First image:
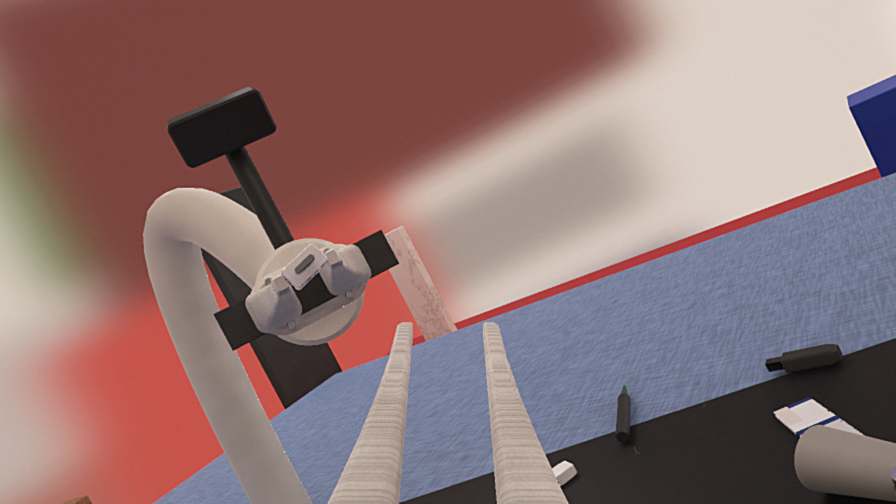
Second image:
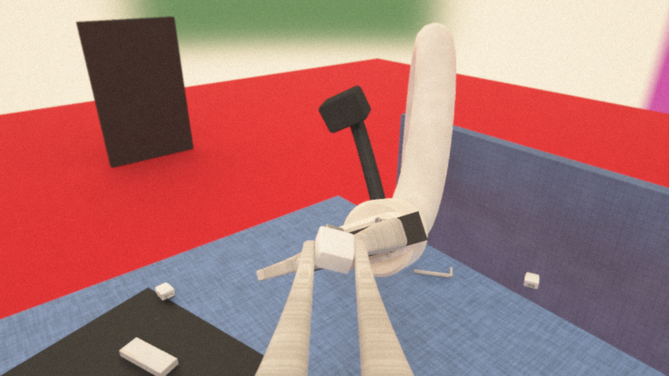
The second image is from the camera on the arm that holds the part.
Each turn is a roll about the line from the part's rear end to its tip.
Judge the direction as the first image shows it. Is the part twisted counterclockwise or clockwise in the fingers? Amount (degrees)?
17.6 degrees counterclockwise
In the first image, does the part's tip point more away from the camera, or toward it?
Toward
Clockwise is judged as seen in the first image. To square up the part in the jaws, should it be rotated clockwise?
Yes
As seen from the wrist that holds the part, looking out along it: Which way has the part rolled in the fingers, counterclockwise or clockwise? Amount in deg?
17.6 degrees clockwise
